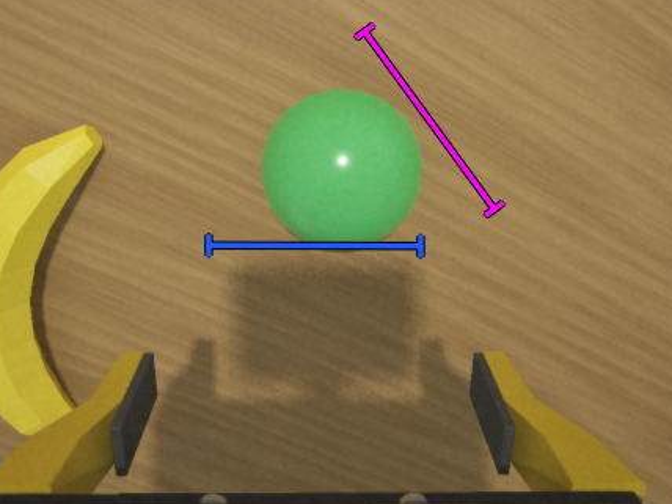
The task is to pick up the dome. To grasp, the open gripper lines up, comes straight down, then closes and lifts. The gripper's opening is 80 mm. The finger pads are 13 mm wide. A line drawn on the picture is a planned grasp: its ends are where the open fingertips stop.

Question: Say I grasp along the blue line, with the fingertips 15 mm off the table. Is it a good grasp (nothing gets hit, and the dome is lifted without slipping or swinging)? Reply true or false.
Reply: false
